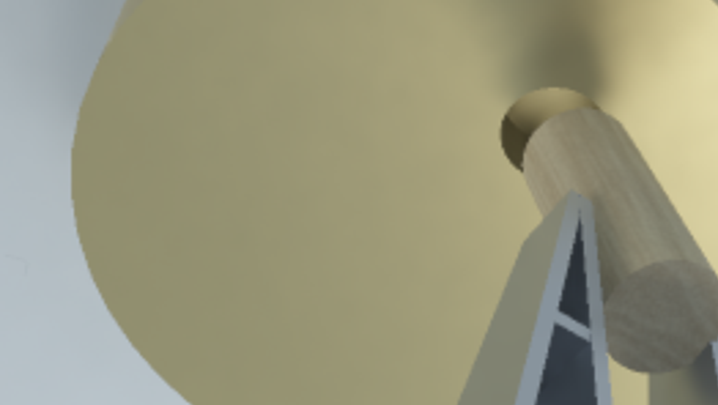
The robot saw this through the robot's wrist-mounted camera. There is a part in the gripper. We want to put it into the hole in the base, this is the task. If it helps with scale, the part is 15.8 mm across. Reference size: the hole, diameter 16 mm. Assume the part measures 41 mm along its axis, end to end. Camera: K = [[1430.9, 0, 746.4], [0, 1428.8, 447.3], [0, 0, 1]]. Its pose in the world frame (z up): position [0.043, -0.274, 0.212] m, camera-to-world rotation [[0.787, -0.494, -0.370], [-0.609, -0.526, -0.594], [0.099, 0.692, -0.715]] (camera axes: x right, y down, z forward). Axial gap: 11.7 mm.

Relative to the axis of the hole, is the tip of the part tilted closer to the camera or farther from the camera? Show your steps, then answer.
Tip at (578, 161)
30 mm back along its center line: (638, 270)
If it were straight, that would be at (582, 294)
The difference has a component of 18.9 px closer to the camera
At about 6.49 px/mm, that's 18.9 / 6.49 = 2.9 mm
Its rear end leans asin(2.9 / 30) = 6° that way, so its tip points farther from the camera
Final answer: Farther
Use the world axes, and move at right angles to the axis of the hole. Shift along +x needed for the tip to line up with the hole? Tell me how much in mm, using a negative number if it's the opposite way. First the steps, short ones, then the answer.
Move right ≈ -3.2 mm, along [0.74, -0.67, 0.00]
Move farther from the camera ≈ 3.4 mm, along [-0.67, -0.74, 0.00]
x: -3.2 × 0.74 + 3.4 × -0.67 = -4.6 mm
Final answer: -4.6
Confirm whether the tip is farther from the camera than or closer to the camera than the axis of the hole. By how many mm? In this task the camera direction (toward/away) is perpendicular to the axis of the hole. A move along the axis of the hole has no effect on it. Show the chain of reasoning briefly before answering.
Tip at (578, 161), hole at (555, 136)
Gap along the axis ≈ 11.7 mm
Pushed straight in, it lands at (577, 116)
Its miss has a component of 20.3 px closer to the camera
Scale that way ≈ 6.04 px/mm
Offset = 20.3 / 6.04 = 3.4 mm
Final answer: Closer, 3.4 mm
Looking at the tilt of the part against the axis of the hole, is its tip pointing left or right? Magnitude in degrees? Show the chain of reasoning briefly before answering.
Tip at (578, 161)
30 mm back along its center line: (638, 270)
If it were straight, that would be at (582, 294)
The difference has a component of 56.5 px right
At about 8.15 px/mm, that's 56.5 / 8.15 = 6.9 mm
Its rear end leans asin(6.9 / 30) = 13° that way, so its tip points left
Final answer: Left, 13 degrees
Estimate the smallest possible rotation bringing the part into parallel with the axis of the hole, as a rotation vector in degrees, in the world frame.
[-5, -14, 0]
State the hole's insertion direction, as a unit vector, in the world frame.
[0.00, 0.00, -1.00]
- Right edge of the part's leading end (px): (633, 155)
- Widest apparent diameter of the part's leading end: 114 px
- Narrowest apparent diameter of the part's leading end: 100 px
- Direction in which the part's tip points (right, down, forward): [-0.33, -0.60, 0.73]
